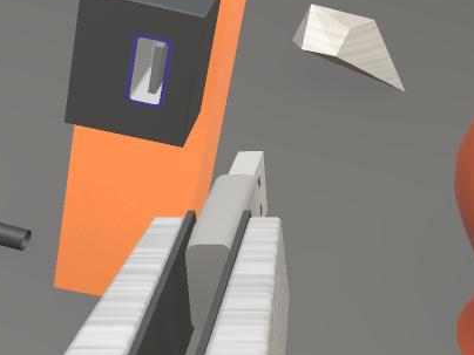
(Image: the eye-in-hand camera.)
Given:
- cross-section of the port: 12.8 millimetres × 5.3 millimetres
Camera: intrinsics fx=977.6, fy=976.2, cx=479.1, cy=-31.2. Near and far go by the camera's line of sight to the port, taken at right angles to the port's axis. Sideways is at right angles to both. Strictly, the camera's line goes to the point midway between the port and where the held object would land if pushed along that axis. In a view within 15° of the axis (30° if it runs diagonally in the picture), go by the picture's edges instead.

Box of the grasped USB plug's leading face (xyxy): [237, 150, 267, 212]

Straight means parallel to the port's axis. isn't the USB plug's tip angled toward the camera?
no

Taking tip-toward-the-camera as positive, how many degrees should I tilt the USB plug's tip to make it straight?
7 degrees
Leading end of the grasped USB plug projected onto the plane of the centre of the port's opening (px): (259, 162)

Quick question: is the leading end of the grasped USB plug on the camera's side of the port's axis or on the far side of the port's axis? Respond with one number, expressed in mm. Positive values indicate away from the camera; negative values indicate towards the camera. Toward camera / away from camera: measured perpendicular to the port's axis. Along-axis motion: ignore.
+8.8

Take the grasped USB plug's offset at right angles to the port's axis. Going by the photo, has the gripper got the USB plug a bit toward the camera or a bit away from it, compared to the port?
A bit away from the camera, 8.8 mm.
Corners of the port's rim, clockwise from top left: (138, 36), (168, 43), (158, 105), (129, 98)
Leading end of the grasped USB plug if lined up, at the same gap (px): (138, 87)
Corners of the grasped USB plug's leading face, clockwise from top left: (237, 150), (263, 150), (267, 211), (242, 212)
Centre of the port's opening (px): (148, 71)

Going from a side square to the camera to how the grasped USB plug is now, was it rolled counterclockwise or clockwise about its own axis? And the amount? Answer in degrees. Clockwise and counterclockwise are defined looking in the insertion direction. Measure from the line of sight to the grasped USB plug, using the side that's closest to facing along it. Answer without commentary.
Counterclockwise, 23 deg

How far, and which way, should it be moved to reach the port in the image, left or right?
24.6 mm left

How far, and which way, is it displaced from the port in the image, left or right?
24.6 mm right
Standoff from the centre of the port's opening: 5.9 mm
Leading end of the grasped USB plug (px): (252, 181)
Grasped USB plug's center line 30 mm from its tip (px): (215, 276)

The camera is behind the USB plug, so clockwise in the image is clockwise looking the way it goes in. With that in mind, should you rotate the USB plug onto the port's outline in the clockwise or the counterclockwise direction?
Rotate it in the clockwise direction.

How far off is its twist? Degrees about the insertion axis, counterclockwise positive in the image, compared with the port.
+15
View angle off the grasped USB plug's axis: 29 deg
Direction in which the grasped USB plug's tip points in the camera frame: [-0.04, -0.26, 0.96]
